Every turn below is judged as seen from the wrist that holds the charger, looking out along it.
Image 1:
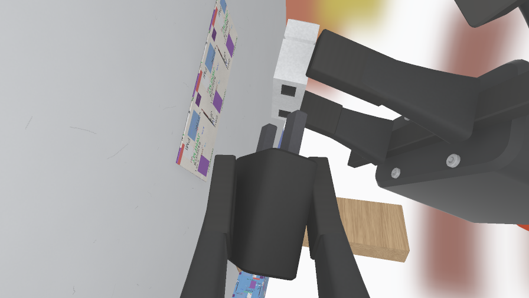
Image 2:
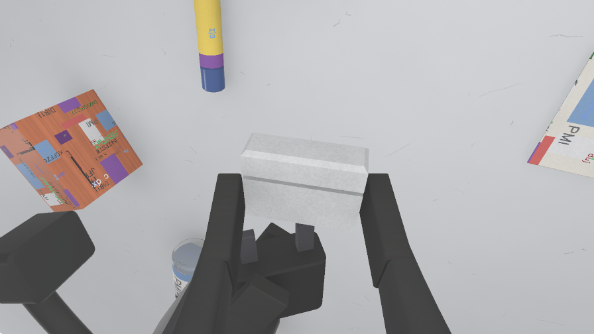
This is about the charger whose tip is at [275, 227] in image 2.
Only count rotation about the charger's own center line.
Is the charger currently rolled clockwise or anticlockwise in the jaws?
clockwise
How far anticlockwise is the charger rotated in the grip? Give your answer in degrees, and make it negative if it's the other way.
-22
